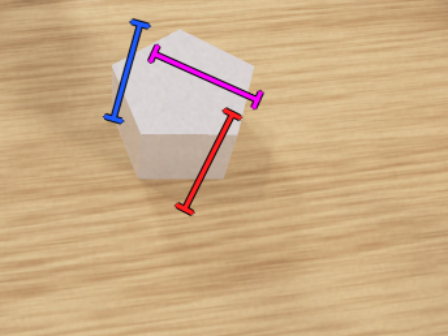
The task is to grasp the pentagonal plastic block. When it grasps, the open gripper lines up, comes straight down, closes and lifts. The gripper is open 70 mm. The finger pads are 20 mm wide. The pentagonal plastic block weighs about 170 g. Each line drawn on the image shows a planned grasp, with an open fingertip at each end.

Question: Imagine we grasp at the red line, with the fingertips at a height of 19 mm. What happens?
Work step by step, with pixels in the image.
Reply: Open fingertips: (184, 209) and (232, 114)
Way in: a finger hits the pentagonal plastic block at (224, 77).
Answer: A finger hits the pentagonal plastic block on the way in.
